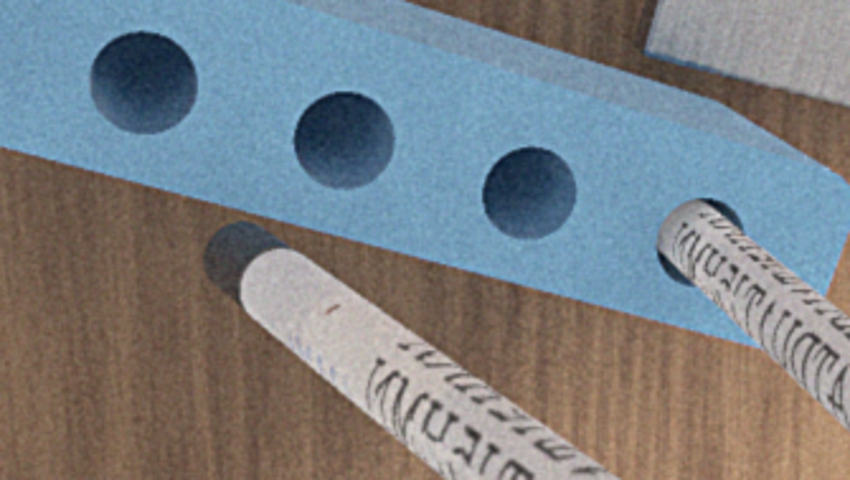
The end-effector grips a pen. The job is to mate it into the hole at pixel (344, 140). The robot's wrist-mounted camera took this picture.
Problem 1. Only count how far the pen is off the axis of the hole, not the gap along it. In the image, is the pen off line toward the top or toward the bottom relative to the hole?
Toward the bottom

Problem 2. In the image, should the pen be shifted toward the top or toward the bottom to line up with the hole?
Toward the top

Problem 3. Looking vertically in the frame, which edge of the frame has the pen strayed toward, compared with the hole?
The bottom edge

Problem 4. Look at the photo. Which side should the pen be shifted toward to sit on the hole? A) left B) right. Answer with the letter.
B

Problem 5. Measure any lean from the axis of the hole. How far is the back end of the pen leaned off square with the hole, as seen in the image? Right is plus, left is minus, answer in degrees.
15°
